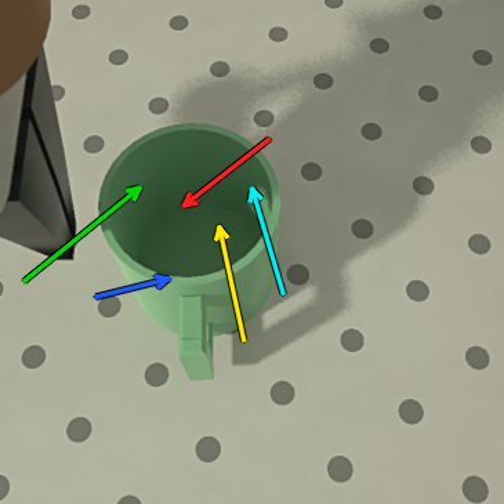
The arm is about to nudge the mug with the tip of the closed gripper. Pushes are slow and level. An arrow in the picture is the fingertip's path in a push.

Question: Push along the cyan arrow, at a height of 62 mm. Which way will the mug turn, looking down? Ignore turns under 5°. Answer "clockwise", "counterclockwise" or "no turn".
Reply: counterclockwise
